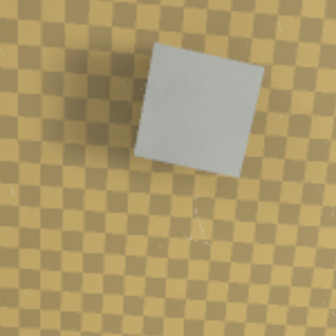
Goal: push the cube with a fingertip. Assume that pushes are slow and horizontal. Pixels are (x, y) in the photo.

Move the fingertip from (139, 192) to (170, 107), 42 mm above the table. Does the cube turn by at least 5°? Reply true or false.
true
